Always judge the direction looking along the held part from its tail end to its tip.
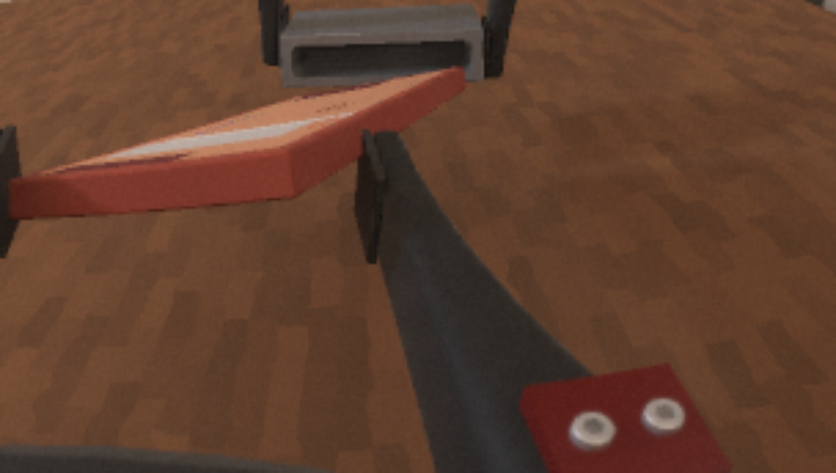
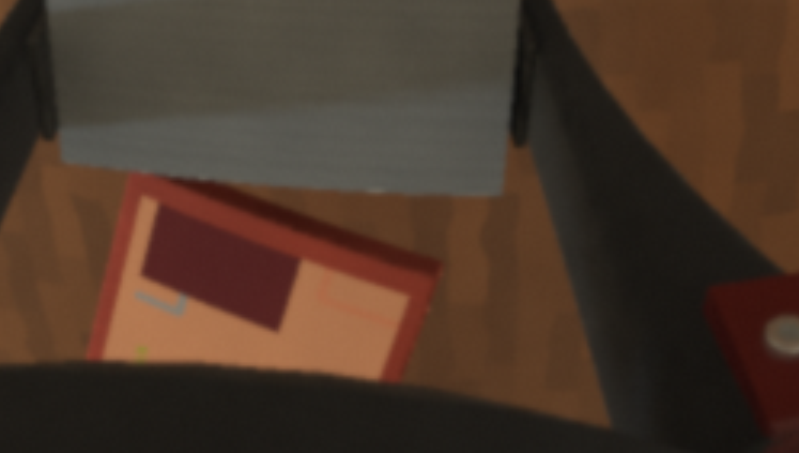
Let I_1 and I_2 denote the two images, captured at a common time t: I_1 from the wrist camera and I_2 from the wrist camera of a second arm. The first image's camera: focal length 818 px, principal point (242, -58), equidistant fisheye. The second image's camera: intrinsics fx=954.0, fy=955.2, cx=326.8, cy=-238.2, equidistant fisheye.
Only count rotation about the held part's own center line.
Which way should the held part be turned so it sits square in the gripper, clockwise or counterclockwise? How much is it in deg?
12.1° clockwise
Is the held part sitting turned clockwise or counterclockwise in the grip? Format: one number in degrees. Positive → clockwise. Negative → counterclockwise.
-12.1
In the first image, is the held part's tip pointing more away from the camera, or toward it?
away
